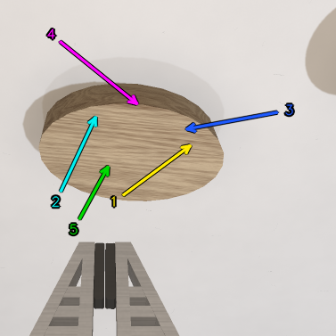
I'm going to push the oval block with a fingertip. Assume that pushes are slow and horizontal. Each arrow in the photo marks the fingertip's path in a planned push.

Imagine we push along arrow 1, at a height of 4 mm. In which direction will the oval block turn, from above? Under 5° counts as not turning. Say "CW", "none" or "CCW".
CCW

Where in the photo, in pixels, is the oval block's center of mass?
[131, 144]

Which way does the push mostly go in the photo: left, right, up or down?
right

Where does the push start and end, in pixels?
From [123, 194] to [189, 146]
